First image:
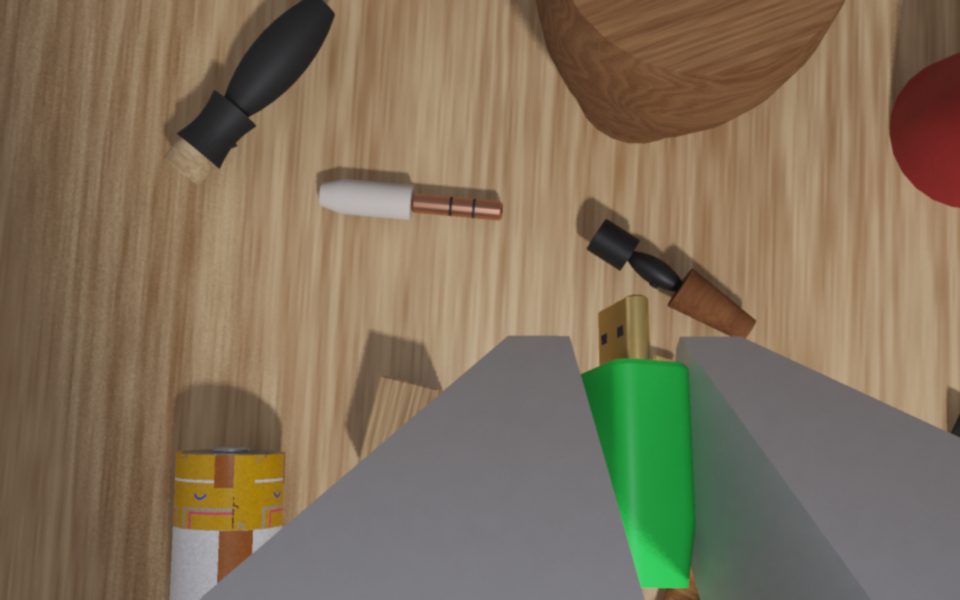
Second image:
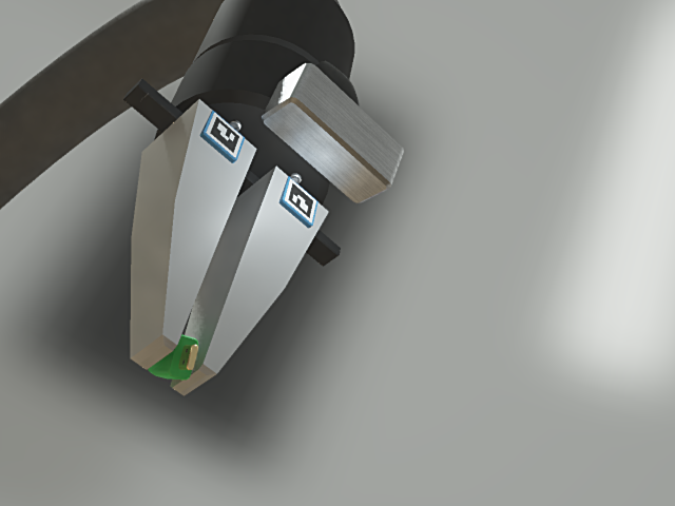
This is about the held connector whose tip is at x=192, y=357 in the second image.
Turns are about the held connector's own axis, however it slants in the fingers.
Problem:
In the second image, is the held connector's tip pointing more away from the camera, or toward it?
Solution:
toward
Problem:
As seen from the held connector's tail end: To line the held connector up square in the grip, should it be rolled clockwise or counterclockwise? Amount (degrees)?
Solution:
19.3 degrees counterclockwise
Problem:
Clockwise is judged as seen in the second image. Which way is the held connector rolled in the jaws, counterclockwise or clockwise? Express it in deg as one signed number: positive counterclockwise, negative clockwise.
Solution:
19.3
